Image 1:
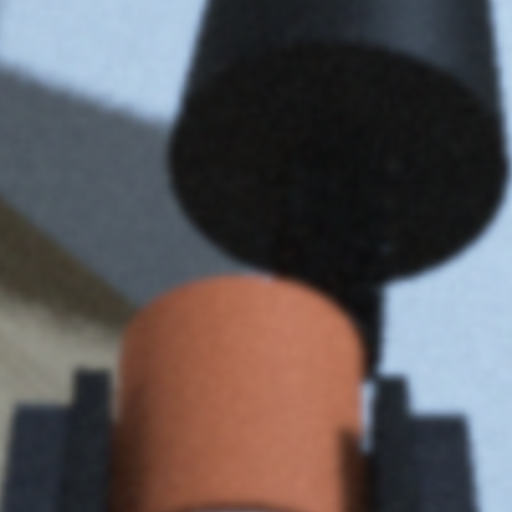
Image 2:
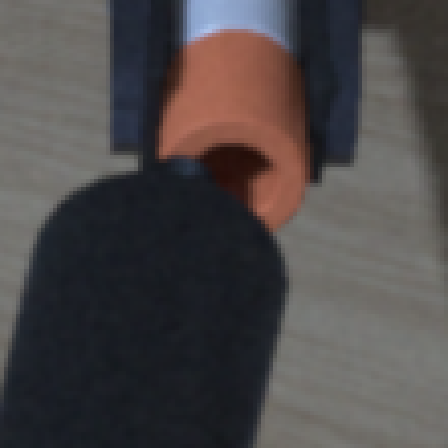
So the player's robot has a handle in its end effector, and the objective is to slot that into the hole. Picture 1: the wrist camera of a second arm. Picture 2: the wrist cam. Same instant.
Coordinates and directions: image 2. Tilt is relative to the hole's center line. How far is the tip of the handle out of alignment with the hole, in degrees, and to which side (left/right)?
4.1 degrees, right
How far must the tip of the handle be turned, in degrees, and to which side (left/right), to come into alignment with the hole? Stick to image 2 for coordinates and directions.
4.1 degrees, left
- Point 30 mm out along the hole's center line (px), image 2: (226, 368)
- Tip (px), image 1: (324, 359)
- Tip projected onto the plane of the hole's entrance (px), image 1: (324, 364)
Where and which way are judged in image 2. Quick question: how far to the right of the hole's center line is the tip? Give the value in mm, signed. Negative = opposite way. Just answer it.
-5.5
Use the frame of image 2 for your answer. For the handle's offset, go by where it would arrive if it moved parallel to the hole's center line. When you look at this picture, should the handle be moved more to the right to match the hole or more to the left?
right
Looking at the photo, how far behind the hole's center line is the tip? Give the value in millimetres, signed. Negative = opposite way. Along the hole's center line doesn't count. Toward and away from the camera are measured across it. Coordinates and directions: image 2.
0.3
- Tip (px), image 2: (179, 185)
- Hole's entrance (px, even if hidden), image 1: (239, 358)
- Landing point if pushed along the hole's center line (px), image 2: (179, 182)
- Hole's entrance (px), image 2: (232, 182)
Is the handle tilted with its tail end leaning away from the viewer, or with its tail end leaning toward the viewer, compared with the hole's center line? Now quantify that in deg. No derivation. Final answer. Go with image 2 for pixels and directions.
Toward, 2.9°
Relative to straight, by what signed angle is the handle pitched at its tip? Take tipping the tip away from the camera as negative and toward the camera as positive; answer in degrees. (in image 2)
-2.9°
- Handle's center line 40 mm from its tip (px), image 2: (125, 425)
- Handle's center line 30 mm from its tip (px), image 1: (345, 64)
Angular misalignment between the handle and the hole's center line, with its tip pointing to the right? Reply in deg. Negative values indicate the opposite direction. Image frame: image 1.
-4.3
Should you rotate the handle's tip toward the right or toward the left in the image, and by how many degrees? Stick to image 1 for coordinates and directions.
Toward the right, 4.3°
